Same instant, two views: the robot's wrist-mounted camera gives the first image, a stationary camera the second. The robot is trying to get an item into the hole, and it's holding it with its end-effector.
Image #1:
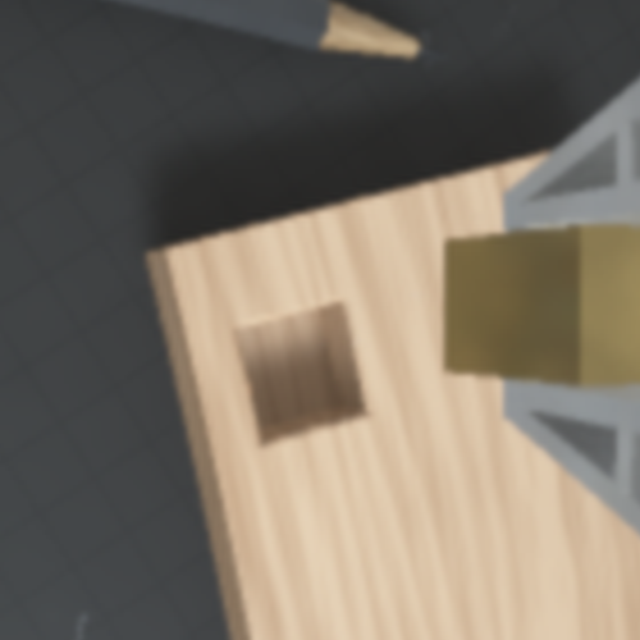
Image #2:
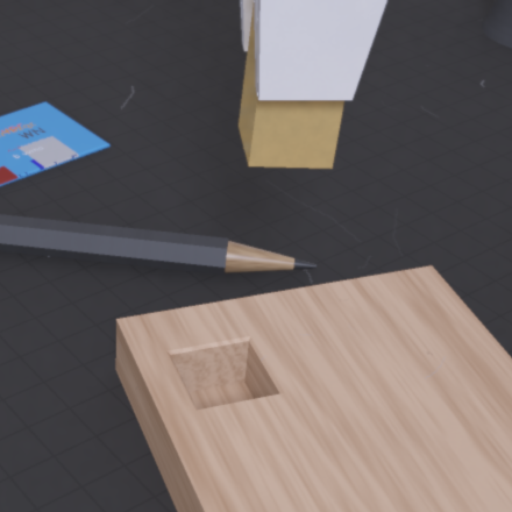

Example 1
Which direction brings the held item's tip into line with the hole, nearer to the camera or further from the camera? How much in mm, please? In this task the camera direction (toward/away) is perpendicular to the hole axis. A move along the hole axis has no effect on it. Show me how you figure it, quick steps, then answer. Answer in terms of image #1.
Image #1: tip at [500, 306], hole at [304, 371]
Image #2: tip at [284, 146], hole at [224, 371]
Let g be the gap along the axis, d the offset away from image #1's camera, and s the offset downward in image #1
s ≈ -10.4 mm
In image #1 it looks 21.3 mm out along the axis: 0.33 g + 0.94 d + 0.08 s = 21.3
In image #2 it looks 41.2 mm out along the axis: 0.76 g + 0.05 d - 0.65 s = 41.2
Solving: g = 44.8 mm, d = 7.8 mm
Final answer: Nearer, 7.8 mm

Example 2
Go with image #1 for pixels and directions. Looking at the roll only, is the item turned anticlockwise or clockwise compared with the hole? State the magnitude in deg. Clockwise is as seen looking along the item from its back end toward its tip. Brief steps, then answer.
Across its tip, its midline runs from [499, 240] to [499, 371]
Matched to the hole, that would run from [486, 242] to [512, 369]
So it's rolled about 14° clockwise
Final answer: Clockwise, 14°

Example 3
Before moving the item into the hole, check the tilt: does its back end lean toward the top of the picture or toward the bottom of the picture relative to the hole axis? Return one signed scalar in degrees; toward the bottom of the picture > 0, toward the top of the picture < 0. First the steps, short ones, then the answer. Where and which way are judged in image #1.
Tip at [500, 306]
20 mm back along its center line: [594, 305]
If it were straight, that would be at [588, 307]
The difference has a component of 2.6 px toward the top of the picture
At about 10.12 px/mm, that's 2.6 / 10.12 = 0.3 mm
Its back end leans asin(0.3 / 20) = 1° that way, so its tip points toward the bottom of the picture
Final answer: -1

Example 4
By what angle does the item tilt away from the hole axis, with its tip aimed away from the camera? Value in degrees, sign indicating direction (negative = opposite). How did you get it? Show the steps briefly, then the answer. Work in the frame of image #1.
Tip at [500, 306]
20 mm back along its center line: [594, 305]
If it were straight, that would be at [588, 307]
The difference has a component of 5.8 px further from the camera
At about 8.22 px/mm, that's 5.8 / 8.22 = 0.7 mm
Its back end leans asin(0.7 / 20) = 2° that way, so its tip points nearer to the camera
Final answer: -2

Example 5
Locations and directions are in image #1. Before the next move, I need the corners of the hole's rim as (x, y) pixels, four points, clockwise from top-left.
[237, 328], [344, 300], [368, 412], [262, 442]

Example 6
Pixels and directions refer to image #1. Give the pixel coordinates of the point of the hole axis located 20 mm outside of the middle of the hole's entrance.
[352, 379]

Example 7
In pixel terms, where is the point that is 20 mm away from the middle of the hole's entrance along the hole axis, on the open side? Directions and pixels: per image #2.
[231, 290]

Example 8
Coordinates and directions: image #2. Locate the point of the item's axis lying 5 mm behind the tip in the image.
[287, 121]

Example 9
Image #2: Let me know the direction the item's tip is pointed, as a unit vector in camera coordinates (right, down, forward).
[-0.07, 0.80, 0.60]

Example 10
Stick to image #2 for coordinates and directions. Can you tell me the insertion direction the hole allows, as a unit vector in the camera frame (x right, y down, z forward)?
[-0.03, 0.79, 0.61]

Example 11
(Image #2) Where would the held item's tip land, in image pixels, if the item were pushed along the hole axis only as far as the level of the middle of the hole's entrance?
[262, 340]

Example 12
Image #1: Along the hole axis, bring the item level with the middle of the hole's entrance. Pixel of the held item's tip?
[361, 304]

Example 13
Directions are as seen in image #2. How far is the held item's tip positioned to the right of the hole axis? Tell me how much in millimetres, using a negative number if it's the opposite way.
6.9

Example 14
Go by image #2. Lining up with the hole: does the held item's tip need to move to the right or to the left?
Left
